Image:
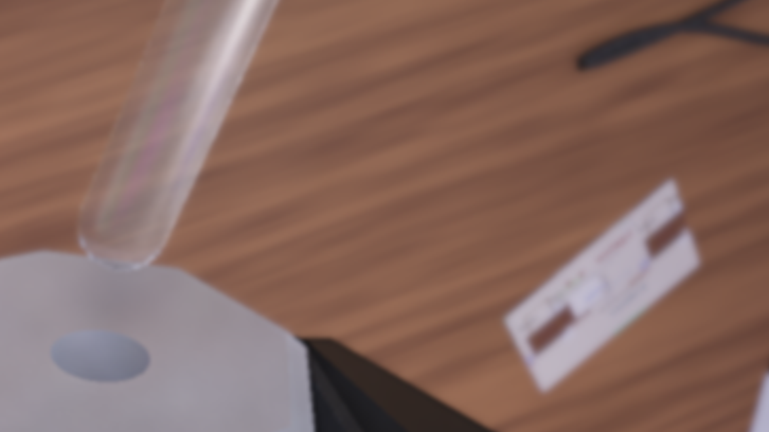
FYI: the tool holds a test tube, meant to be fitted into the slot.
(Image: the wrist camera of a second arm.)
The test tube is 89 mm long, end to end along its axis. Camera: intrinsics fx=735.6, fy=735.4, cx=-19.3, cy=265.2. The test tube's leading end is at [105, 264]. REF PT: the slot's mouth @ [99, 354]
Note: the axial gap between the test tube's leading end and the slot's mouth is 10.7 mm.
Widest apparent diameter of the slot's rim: 100 px
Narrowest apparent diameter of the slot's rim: 51 px
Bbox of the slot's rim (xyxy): [50, 330, 149, 382]
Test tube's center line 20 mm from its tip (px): [196, 55]
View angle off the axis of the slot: 59°
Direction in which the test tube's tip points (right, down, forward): [-0.32, 0.88, 0.35]
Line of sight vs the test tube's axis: 73°
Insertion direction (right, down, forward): [0.00, 0.91, 0.42]
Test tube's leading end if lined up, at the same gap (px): [106, 258]
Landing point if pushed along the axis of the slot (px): [98, 361]

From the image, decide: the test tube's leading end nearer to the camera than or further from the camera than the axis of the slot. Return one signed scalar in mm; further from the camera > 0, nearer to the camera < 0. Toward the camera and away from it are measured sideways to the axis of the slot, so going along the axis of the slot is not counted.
-1.4

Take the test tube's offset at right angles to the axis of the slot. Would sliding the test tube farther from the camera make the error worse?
No

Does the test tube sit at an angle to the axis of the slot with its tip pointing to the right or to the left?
Left

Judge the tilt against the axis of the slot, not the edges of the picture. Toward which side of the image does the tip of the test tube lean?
Left

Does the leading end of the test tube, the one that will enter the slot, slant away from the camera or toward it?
toward
